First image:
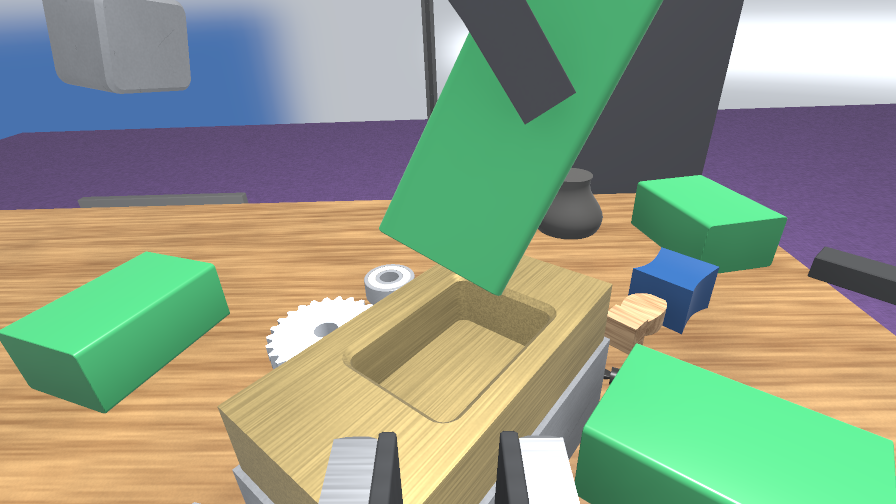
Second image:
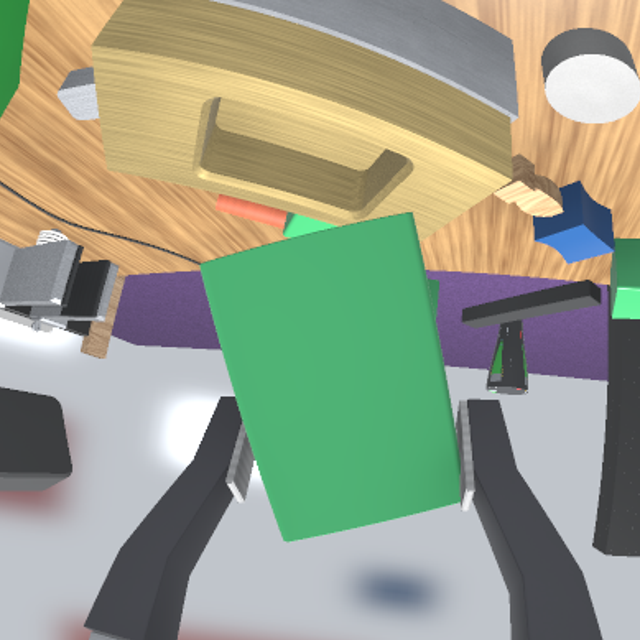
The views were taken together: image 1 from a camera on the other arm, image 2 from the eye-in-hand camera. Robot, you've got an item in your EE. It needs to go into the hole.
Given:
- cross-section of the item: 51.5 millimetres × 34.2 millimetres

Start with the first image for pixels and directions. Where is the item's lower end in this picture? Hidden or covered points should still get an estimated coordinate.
[458, 248]

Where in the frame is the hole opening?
[454, 332]

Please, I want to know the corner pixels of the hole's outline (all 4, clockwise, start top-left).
[343, 356], [460, 273], [554, 310], [446, 422]

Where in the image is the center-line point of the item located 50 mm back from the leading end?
[541, 86]

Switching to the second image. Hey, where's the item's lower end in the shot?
[307, 240]

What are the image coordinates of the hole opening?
[295, 165]

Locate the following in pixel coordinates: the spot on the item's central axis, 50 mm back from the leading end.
[350, 417]

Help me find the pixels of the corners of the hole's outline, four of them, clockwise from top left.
[211, 99], [411, 163], [357, 219], [197, 174]

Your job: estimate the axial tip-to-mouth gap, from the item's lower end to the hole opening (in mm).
24 mm

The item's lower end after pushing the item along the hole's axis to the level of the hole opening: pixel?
[323, 166]

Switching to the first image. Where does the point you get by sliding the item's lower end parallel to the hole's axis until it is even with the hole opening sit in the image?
[460, 315]

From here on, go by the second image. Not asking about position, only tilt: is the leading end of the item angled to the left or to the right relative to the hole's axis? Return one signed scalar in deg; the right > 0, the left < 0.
-25

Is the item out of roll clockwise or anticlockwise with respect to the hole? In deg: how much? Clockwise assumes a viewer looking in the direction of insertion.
anticlockwise, 21 degrees

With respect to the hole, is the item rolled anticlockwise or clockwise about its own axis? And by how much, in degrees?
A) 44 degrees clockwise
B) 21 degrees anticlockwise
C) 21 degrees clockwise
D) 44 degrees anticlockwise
B

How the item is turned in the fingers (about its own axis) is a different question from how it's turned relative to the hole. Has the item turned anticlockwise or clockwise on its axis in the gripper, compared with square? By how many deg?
clockwise, 9 degrees

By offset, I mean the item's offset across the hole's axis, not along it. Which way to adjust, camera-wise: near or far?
Far.

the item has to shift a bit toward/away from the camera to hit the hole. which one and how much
away, 2 mm

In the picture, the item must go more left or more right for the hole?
More left

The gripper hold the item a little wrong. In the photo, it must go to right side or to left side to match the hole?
Left side

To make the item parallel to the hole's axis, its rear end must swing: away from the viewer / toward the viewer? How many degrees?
toward, 20 degrees

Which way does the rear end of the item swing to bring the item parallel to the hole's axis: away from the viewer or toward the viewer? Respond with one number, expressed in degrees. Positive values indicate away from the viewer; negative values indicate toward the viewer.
-20

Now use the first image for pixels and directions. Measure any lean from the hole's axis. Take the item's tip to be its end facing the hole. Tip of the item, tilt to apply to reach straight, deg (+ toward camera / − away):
-15°

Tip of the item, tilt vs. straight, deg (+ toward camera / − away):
15°
